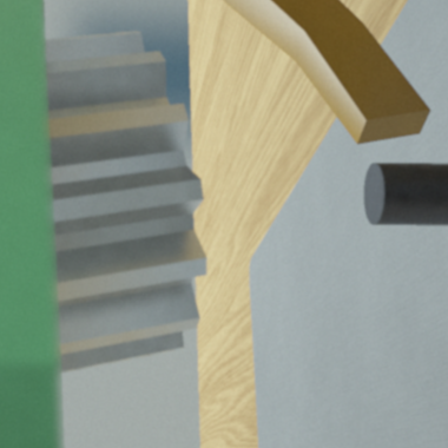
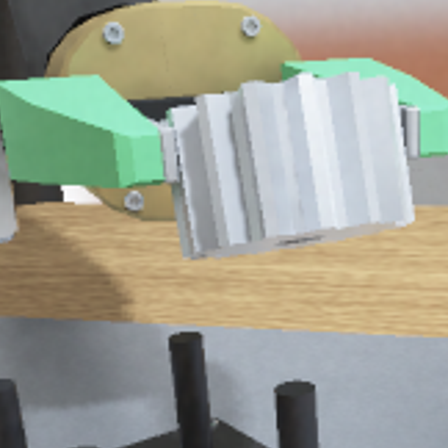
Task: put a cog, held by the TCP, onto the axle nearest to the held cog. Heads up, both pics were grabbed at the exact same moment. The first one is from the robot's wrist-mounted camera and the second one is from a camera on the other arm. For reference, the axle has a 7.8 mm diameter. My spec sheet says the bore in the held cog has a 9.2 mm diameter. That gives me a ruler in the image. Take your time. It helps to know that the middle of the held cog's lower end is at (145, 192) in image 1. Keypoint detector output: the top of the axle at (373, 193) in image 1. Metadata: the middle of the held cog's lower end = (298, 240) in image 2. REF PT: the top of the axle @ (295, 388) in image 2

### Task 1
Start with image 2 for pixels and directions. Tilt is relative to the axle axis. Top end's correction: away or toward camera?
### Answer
toward
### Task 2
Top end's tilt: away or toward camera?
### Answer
away
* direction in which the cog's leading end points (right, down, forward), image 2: [0.15, 0.98, 0.09]
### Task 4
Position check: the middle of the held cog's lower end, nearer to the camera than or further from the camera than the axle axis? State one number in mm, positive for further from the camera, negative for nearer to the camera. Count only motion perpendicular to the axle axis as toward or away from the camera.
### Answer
-2.0
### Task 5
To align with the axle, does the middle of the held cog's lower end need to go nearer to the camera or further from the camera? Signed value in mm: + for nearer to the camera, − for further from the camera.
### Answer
-2.0
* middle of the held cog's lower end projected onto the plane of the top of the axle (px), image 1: (365, 193)
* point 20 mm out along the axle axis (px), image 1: (213, 192)
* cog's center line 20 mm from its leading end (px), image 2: (280, 125)
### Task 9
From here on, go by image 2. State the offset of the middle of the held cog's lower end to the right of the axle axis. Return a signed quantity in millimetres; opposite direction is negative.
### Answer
2.3
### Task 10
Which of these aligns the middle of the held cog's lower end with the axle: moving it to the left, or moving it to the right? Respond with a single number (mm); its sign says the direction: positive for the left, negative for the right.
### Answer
2.3
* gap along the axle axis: 28.5 mm
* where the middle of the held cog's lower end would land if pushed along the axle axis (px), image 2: (307, 391)
